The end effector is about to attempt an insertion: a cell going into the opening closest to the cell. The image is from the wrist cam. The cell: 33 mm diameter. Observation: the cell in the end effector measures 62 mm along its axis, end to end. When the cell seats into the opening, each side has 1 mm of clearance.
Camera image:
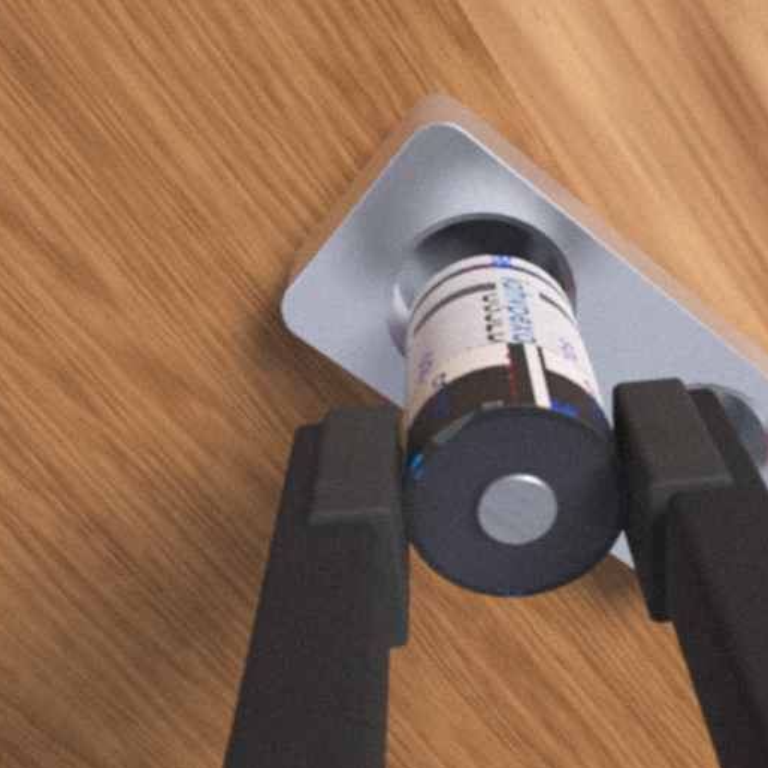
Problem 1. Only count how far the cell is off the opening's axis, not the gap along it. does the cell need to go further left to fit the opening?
yes

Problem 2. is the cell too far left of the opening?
no

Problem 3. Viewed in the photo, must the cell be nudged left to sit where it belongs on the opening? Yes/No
Yes

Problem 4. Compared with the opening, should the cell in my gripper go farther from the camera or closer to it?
It should go closer to the camera.

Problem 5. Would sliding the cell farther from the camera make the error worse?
Yes
